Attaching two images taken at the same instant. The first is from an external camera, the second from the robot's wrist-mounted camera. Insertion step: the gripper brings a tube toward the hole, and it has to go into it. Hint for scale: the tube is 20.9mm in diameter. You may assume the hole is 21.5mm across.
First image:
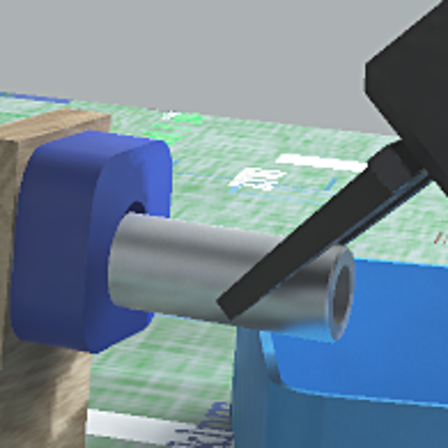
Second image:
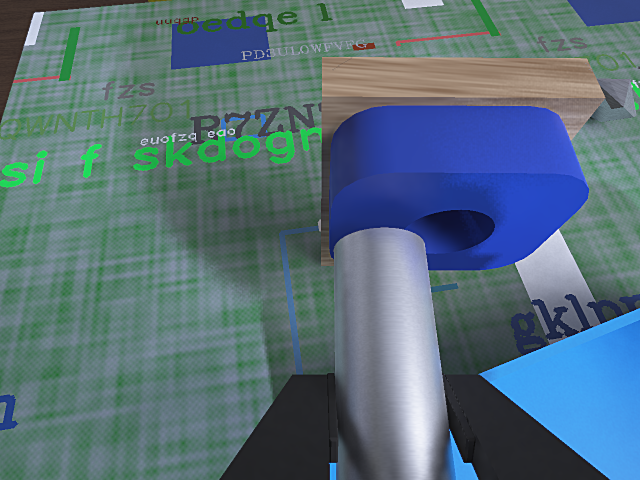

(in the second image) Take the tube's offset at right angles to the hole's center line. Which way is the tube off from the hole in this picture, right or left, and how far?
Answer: Left, 16.0 mm

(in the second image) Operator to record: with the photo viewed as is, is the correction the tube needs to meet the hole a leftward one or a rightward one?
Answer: Rightward

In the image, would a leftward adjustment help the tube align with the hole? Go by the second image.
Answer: No

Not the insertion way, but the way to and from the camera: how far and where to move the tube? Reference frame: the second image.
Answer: 4.8 mm farther from the camera
